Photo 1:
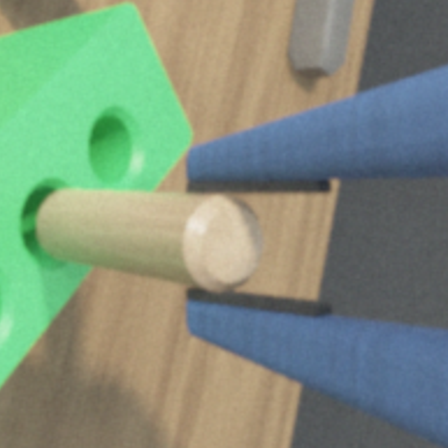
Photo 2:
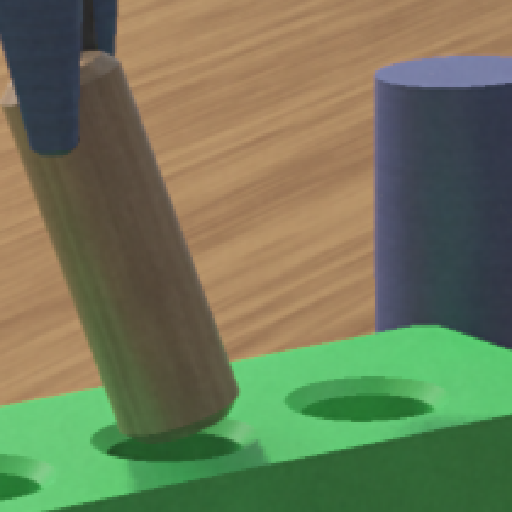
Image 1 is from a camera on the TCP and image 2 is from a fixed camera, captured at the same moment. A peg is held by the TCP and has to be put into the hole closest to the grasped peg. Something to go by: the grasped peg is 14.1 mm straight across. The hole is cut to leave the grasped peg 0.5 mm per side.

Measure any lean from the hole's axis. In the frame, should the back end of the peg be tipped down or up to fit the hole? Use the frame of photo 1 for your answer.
up

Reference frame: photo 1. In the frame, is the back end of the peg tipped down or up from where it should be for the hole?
down

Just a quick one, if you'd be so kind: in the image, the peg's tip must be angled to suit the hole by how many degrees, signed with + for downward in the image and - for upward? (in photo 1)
+3°

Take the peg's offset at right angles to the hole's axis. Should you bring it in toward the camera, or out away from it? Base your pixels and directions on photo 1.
In toward the camera

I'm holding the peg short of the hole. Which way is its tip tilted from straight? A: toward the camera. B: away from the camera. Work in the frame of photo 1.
B
